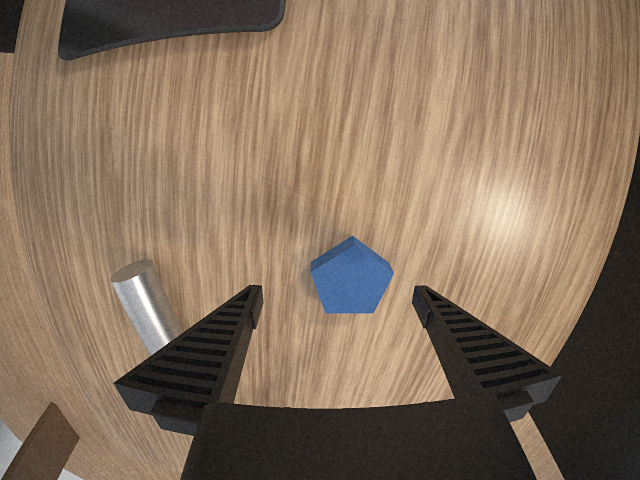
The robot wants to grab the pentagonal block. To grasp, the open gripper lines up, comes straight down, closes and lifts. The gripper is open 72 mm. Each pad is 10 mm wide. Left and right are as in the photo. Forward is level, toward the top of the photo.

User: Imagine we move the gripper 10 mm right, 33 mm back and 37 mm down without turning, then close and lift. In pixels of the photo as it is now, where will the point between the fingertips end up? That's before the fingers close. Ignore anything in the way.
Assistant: [350, 306]

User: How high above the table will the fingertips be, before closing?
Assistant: 6 mm

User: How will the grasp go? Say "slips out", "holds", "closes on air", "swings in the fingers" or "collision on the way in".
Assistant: holds

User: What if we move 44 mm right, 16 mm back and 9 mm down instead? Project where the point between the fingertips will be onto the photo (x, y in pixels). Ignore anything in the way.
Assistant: [417, 308]

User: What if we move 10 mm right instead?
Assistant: [359, 294]
